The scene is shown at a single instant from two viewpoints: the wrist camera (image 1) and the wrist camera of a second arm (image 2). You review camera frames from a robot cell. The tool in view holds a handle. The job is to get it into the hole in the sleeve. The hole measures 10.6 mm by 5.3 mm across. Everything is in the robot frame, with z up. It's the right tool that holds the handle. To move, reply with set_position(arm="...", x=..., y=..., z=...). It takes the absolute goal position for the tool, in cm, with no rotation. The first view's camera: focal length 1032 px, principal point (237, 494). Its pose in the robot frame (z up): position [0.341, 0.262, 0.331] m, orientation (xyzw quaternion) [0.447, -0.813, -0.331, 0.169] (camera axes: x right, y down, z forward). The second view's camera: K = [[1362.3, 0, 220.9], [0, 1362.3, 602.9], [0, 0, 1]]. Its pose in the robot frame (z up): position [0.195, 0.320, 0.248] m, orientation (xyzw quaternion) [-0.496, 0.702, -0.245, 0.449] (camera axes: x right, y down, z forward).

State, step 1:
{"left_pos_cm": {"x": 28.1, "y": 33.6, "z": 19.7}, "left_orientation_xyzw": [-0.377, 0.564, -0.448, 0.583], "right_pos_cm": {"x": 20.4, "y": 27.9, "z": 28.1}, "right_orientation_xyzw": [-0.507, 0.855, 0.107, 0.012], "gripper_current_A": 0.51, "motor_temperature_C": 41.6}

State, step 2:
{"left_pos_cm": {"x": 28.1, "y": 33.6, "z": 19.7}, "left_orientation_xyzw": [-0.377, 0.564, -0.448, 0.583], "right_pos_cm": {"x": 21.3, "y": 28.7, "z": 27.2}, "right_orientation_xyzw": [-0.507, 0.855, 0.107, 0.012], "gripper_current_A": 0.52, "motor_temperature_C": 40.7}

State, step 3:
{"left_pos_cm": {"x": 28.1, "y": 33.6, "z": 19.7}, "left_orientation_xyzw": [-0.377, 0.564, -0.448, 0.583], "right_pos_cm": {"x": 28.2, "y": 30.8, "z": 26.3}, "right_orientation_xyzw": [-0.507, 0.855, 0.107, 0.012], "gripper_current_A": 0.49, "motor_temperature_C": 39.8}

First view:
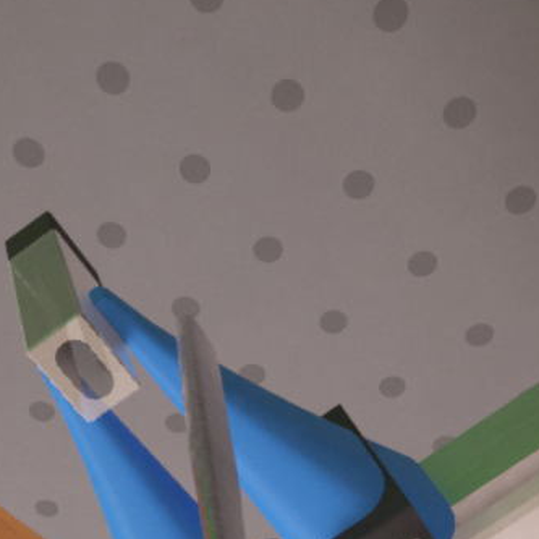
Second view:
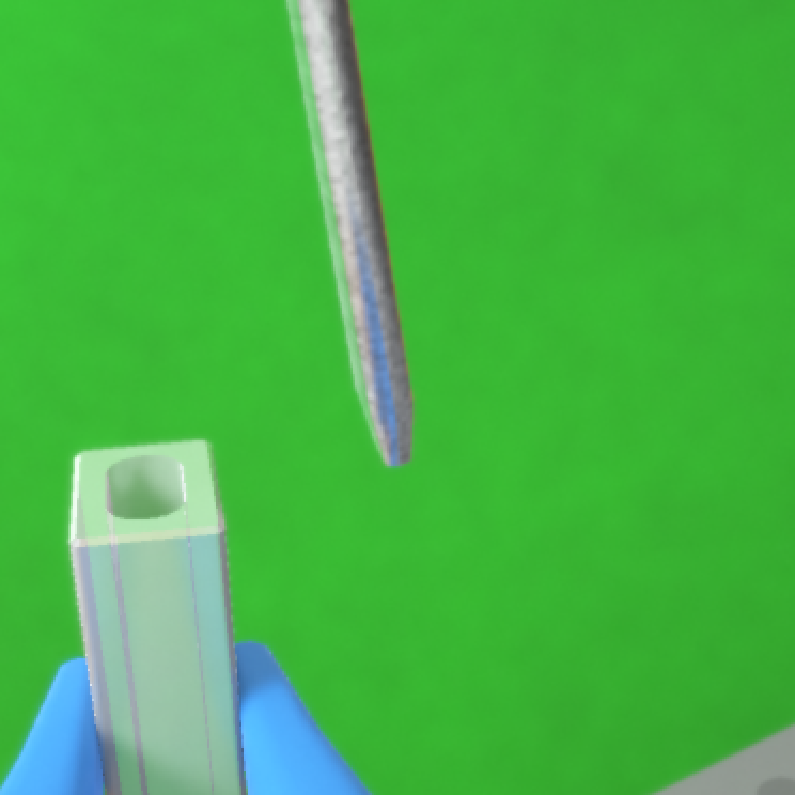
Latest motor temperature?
39.8 C
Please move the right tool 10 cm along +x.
set_position(arm="right", x=38.2, y=30.8, z=26.3)
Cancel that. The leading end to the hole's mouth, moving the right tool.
set_position(arm="right", x=28.6, y=32.4, z=26.6)
